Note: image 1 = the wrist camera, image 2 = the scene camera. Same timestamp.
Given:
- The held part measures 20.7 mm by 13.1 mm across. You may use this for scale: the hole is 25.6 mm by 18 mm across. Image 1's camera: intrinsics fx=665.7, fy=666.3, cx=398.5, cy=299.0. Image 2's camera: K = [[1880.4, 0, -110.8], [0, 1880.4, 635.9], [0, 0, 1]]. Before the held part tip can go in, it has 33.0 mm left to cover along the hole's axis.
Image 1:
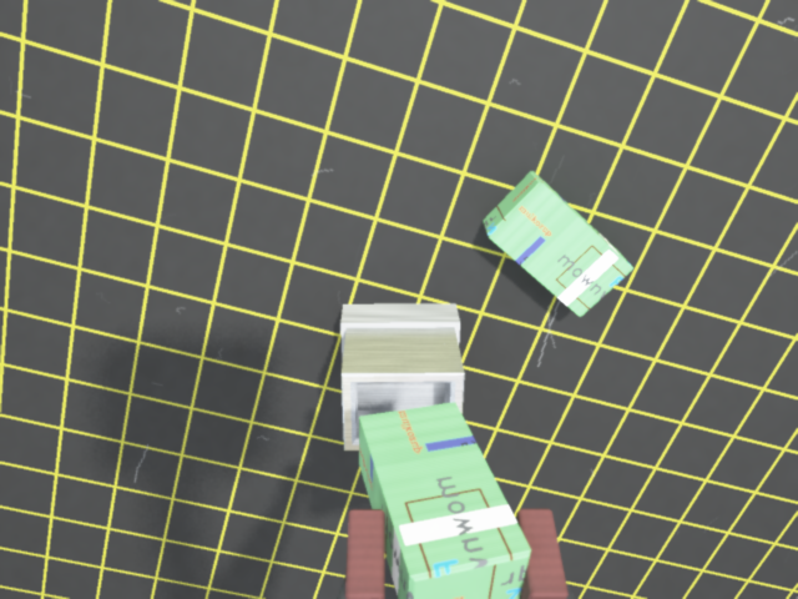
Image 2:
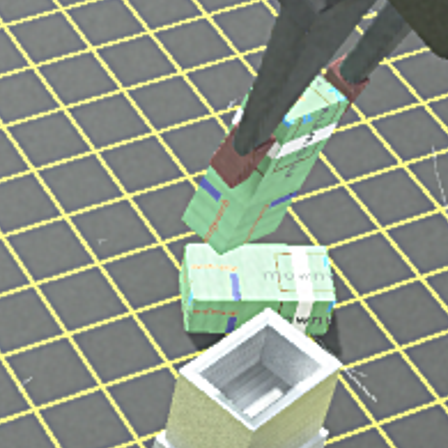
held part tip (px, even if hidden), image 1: (406, 430)
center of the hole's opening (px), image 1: (402, 413)
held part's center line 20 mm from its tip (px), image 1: (434, 502)
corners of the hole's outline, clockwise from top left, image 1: (354, 385), (451, 384), (448, 440), (355, 441)
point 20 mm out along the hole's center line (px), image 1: (405, 461)
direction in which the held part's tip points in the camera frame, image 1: [-0.26, -0.51, 0.82]
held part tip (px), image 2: (227, 227)
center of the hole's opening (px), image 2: (261, 366)
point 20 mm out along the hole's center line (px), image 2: (277, 310)
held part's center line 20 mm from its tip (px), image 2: (263, 160)
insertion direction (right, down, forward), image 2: [-0.02, 0.55, 0.84]
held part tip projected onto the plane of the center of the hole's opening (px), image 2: (205, 323)
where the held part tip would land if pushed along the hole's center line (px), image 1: (401, 353)

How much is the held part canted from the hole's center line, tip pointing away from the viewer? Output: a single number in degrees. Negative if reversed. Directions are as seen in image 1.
-7

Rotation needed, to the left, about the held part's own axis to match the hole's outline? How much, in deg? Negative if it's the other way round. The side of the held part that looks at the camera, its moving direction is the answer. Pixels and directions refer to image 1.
1

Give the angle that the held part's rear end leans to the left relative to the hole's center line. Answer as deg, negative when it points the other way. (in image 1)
-13

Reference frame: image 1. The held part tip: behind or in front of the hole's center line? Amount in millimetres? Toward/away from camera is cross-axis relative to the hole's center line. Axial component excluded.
18.7 mm in front

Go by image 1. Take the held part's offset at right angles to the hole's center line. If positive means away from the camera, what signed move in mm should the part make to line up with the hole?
+18.7 mm

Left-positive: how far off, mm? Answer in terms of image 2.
15.9 mm

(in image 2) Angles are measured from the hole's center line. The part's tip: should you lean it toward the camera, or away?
away

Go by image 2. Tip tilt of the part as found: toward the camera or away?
As found, the tip is tilted 8° toward the camera.
